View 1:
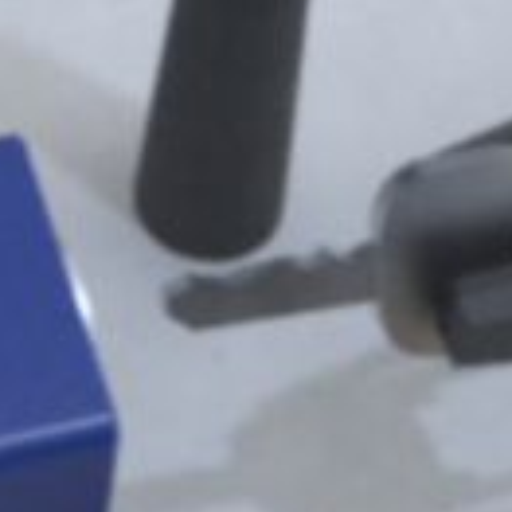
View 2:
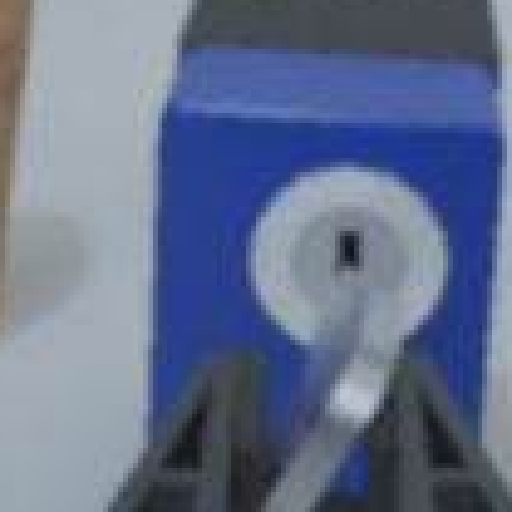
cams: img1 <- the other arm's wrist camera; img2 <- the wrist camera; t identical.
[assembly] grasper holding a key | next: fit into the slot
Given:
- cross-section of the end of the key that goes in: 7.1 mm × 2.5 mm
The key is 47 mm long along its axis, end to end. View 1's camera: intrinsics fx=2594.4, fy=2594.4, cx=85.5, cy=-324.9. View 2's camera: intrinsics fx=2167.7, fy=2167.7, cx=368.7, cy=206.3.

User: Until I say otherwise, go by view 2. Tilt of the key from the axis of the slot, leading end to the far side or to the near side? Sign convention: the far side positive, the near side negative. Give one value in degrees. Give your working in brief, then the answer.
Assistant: If it were straight, the key would be seen about 20° from end-on
It's seen about 21° from end-on
Its back end leans 21 - 20 = 1° to the far side, so its leading end points to the near side
=> -1

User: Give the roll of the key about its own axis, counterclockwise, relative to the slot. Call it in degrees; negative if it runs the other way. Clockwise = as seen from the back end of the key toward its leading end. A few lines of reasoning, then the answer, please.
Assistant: Across its leading end, its midline runs from [338, 273] to [358, 285]
Matched to the slot, that would run from [336, 278] to [360, 280]
So it's rolled about 27° clockwise
=> -27

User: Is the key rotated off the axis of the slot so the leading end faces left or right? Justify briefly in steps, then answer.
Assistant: Leading end at [348, 279]
30 mm back along its center line: [324, 393]
If it were straight, that would be at [340, 391]
The difference has a component of 16.1 px left
At about 10.79 px/mm, that's 16.1 / 10.79 = 1.5 mm
Its back end leans asin(1.5 / 30) = 3° that way, so its leading end points right
=> right

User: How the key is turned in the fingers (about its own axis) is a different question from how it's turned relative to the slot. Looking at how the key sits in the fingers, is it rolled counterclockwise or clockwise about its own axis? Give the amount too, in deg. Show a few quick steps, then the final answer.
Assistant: Across its leading end, its midline runs from [338, 273] to [358, 285]
Square in the fingers, that would run from [336, 278] to [360, 279]
So it's rolled about 30° clockwise
=> 30° clockwise
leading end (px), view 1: [162, 301]
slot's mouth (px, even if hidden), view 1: [71, 331]
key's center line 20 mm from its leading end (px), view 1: [338, 273]
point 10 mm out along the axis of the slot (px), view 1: [159, 312]
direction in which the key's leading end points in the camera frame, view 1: [-0.97, 0.10, -0.22]
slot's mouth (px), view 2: [348, 262]
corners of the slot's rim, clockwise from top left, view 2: [338, 230], [363, 231], [358, 294], [334, 292]
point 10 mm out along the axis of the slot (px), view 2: [346, 294]
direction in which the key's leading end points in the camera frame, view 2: [0.06, -0.32, 0.94]
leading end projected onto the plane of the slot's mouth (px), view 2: [350, 246]
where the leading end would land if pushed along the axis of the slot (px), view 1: [71, 321]

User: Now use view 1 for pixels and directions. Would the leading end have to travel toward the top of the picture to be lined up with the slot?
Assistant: no

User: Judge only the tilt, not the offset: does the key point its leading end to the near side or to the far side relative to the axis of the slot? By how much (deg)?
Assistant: 1° to the far side
